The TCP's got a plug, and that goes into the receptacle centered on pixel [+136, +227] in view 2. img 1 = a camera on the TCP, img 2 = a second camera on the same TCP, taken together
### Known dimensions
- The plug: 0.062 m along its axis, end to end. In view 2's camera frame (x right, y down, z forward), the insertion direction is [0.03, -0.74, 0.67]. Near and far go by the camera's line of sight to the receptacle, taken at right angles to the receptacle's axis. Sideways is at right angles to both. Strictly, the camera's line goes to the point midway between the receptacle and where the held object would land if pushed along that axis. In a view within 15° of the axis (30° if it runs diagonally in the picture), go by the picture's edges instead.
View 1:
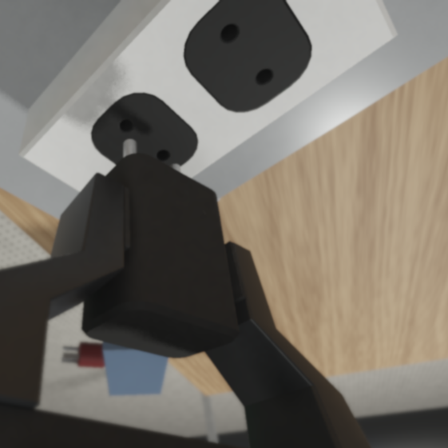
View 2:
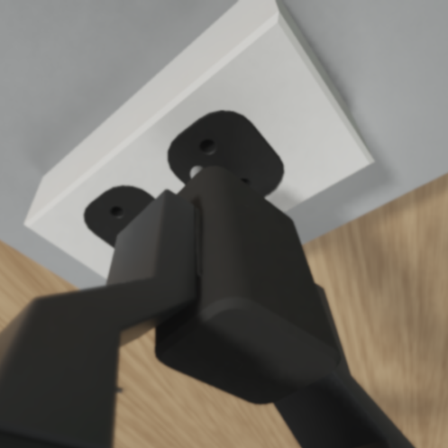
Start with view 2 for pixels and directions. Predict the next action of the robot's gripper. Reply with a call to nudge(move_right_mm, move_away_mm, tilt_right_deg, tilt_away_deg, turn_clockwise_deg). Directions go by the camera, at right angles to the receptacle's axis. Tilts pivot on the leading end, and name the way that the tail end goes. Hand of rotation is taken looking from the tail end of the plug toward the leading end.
nudge(-27.8, 27.8, -3, 4, 9)
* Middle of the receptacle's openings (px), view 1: x=247, y=56
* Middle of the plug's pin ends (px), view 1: x=152, y=155
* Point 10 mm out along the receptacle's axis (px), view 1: x=256, y=73
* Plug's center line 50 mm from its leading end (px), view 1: x=158, y=291
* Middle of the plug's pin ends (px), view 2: x=221, y=188
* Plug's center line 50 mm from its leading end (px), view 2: x=242, y=315
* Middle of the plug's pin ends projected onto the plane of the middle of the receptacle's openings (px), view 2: x=220, y=169
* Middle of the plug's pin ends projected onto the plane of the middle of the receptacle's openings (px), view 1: x=150, y=137
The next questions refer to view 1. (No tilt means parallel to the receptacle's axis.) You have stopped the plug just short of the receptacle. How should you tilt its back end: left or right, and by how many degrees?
Right, 4.2°
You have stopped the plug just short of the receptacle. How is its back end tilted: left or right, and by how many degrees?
Left, 4.2°
